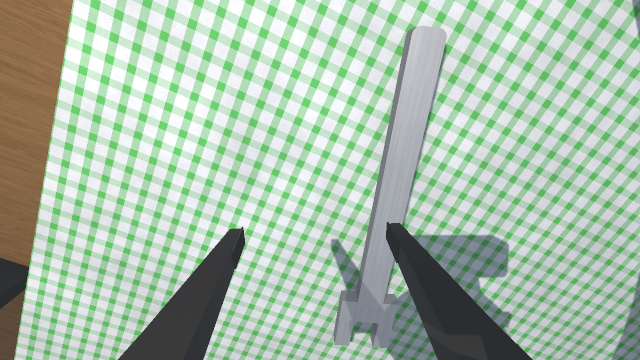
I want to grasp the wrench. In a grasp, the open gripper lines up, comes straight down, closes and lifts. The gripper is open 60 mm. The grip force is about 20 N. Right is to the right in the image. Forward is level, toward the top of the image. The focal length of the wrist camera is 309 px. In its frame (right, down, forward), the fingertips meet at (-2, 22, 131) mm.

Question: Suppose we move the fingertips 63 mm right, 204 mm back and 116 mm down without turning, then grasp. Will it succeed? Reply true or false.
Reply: false

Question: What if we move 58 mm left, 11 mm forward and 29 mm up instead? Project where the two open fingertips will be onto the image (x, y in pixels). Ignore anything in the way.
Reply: (38, 256) and (230, 249)

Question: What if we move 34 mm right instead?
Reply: (325, 233) and (465, 228)
